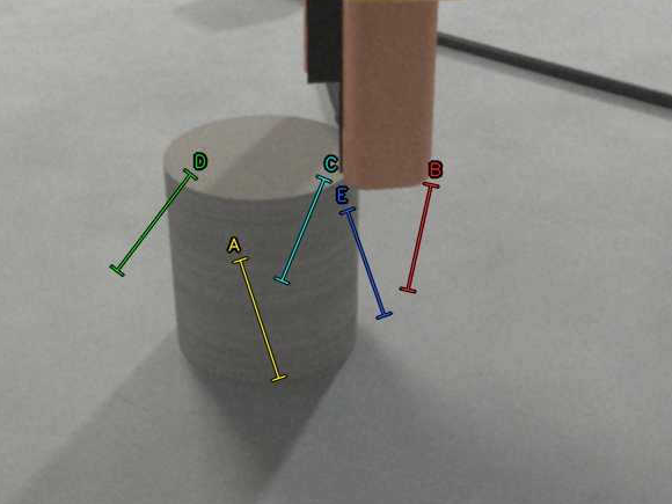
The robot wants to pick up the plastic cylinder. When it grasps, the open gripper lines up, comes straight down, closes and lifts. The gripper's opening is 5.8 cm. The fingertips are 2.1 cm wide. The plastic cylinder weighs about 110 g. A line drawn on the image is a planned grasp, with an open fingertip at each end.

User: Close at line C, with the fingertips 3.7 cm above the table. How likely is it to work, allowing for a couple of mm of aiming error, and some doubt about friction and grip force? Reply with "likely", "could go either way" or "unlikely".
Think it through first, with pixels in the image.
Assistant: Open fingertips: (281, 280) and (324, 179)
Way in: clear.
The fingers overlap it by 2.1 cm from their tips.
Width at the pads: 5.2 cm
Once gripped, the pads press on it about 5° from head-on.
Weight: about 110 g
Center of mass: (264, 246), 1.1 cm horizontally from the middle of where it's gripped
The pads can hold that.
Answer: likely
